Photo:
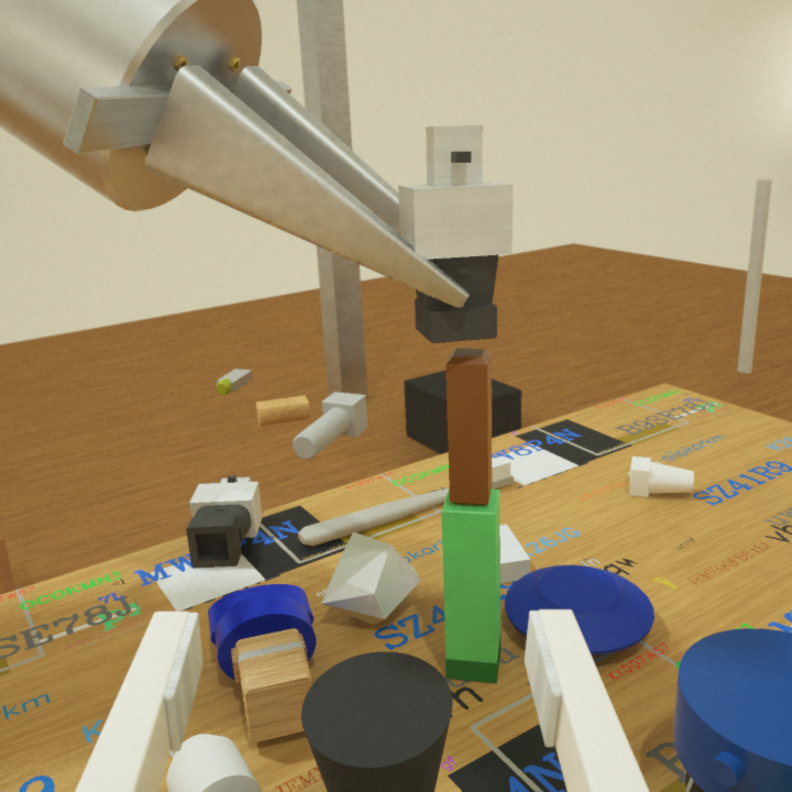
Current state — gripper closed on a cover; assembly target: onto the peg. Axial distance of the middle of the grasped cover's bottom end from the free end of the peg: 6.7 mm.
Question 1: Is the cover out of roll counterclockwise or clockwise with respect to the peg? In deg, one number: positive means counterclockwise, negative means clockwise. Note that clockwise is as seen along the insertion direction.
+24
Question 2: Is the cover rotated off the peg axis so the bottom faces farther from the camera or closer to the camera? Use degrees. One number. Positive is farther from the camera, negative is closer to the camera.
-2
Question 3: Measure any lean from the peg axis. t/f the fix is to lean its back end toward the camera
true
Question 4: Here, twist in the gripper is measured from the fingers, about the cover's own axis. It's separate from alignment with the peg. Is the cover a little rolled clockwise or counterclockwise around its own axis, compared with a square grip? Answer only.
Counterclockwise
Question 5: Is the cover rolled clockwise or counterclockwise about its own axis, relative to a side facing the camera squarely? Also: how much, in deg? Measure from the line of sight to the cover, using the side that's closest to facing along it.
Counterclockwise, 16°
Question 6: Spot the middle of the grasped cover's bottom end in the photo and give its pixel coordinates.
(455, 333)
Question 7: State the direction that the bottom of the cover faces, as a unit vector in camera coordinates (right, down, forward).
[0.03, 0.95, 0.31]
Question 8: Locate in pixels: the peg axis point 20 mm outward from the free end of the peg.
(467, 294)
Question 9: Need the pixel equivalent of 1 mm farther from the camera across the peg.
0.9
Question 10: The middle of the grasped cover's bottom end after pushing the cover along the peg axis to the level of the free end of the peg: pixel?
(455, 352)
